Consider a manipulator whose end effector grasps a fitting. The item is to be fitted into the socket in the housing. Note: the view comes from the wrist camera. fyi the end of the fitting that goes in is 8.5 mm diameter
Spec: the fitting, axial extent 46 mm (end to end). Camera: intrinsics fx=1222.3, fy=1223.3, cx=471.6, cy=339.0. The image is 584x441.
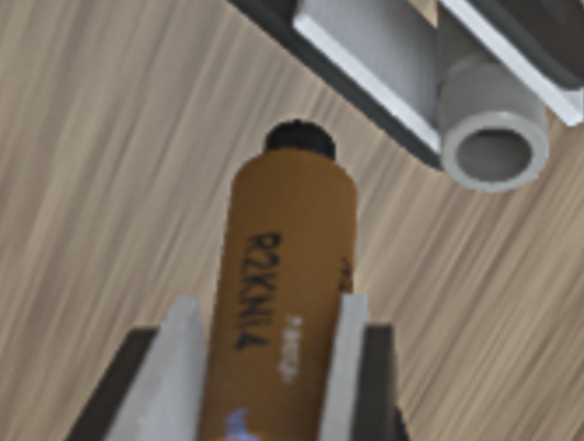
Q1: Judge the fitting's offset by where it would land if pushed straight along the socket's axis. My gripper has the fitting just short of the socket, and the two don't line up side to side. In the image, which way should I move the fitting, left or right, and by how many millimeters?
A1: Right, 23.7 mm

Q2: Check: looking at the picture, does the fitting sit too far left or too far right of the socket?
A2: Too far left

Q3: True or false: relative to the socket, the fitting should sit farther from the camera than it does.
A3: True

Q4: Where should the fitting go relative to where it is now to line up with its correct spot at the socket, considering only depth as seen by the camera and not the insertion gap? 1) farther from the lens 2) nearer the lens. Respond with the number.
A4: 1
